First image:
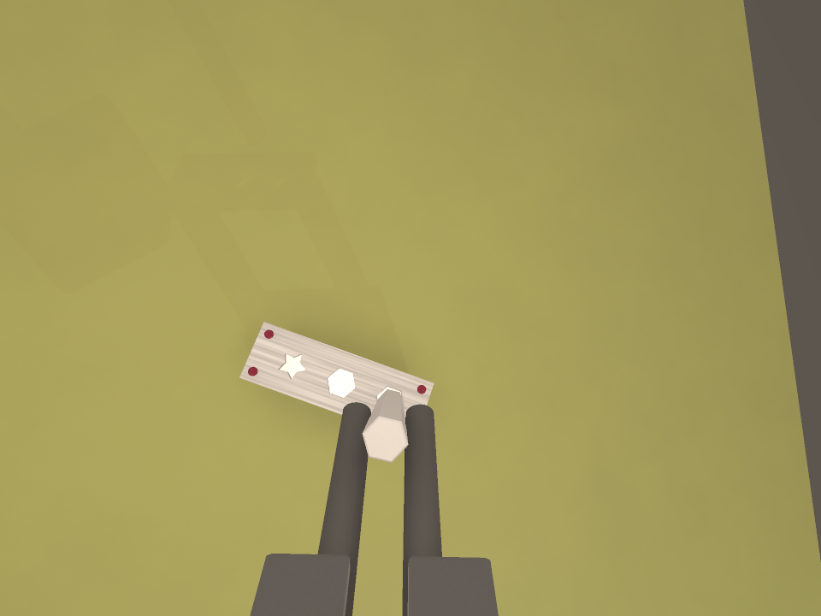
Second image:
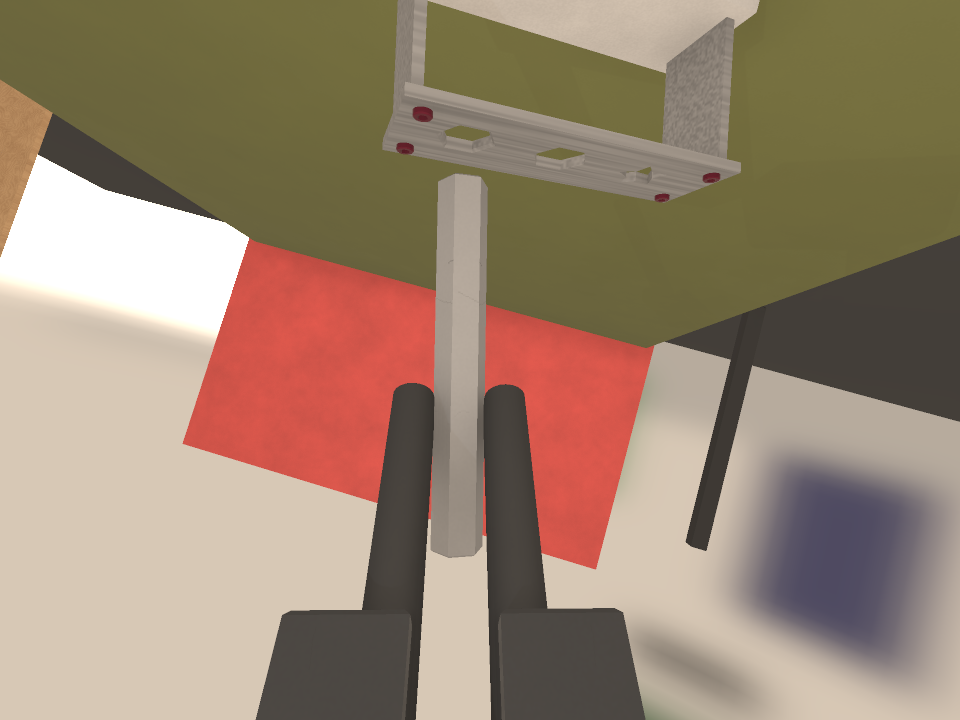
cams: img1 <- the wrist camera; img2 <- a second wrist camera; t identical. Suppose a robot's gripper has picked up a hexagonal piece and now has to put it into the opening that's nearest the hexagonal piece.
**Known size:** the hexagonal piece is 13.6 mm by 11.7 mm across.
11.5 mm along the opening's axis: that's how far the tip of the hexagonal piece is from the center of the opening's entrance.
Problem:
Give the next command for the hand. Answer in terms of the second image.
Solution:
Swing the hexagonal piece's tail end 5° away from the viewer, pivoting on its tip. Turn it 6° clockwise, as seen from its tail end. Then push it straight in.
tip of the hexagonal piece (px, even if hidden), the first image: (390, 401)
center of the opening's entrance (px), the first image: (390, 400)
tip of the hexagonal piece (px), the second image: (463, 182)
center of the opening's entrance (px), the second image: (466, 140)
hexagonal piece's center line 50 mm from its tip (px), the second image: (460, 369)
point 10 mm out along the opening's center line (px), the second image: (464, 177)
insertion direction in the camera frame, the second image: [0.05, -1.00, -0.02]
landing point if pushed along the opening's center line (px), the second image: (465, 139)
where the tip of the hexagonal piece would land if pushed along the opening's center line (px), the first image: (390, 401)
